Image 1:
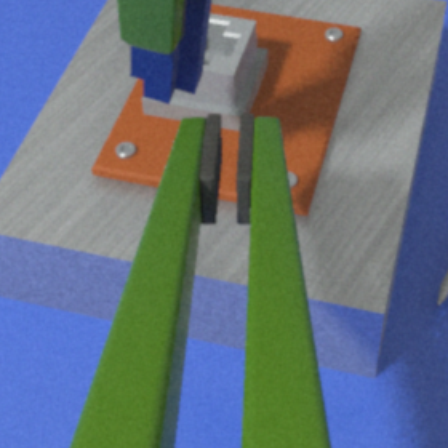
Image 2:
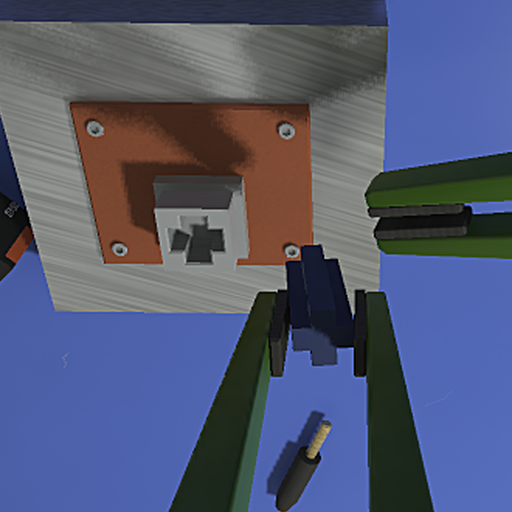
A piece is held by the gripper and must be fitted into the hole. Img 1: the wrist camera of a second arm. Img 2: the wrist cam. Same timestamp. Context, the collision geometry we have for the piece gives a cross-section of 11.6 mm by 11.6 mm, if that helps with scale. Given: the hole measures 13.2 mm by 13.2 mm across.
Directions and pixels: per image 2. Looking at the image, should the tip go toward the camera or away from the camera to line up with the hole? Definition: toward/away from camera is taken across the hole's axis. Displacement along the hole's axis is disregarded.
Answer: Away
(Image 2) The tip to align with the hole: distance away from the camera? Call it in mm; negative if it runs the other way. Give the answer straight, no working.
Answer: 10.3
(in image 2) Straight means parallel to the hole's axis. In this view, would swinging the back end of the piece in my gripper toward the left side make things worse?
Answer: No
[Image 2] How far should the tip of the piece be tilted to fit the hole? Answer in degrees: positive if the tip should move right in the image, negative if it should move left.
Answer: +4°
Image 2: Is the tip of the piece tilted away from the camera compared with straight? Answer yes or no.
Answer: yes
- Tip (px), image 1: [166, 75]
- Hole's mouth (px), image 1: [204, 40]
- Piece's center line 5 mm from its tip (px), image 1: [167, 57]
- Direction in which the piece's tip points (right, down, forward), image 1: [-0.14, 0.56, 0.82]
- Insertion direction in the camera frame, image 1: [0.00, 0.69, 0.72]
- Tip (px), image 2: [312, 269]
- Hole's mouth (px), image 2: [195, 240]
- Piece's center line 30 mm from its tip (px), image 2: [322, 331]
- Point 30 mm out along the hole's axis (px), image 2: [170, 314]
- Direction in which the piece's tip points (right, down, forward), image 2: [-0.12, -0.43, 0.89]
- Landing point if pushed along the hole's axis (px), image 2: [315, 231]
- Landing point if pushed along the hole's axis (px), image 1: [174, 142]
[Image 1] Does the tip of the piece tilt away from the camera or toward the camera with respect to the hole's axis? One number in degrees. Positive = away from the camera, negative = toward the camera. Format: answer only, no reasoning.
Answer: 10
